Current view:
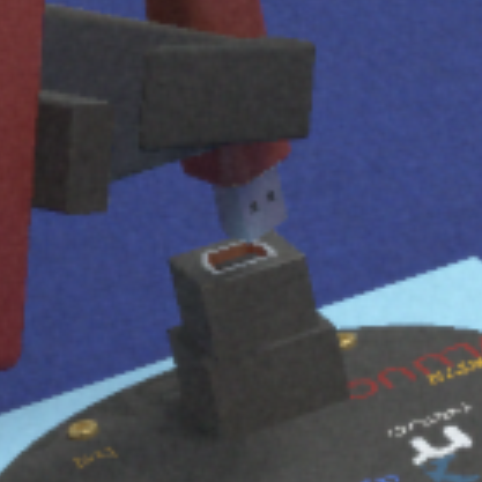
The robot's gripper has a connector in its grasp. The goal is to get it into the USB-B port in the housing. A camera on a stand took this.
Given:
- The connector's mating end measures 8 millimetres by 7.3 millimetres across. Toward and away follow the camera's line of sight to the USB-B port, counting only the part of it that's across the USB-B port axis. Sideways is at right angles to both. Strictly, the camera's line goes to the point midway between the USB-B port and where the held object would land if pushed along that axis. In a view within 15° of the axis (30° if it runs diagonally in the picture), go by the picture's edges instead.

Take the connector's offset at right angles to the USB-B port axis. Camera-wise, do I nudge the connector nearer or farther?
farther

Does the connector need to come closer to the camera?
No.

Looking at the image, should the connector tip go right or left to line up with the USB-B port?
Left

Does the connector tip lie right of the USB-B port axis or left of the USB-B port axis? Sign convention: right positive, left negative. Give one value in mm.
3

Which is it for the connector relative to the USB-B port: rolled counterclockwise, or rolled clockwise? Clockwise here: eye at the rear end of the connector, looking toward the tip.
Counterclockwise

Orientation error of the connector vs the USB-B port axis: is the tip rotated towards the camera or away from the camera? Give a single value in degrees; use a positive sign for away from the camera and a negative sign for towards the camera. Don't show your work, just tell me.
9.9

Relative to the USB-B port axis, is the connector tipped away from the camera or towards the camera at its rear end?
Towards
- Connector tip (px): [251, 226]
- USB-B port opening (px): [236, 255]
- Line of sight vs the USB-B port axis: 67.8 degrees
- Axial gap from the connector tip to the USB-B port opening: 9 mm
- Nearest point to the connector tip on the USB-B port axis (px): [225, 206]
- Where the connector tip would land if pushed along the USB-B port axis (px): [262, 276]
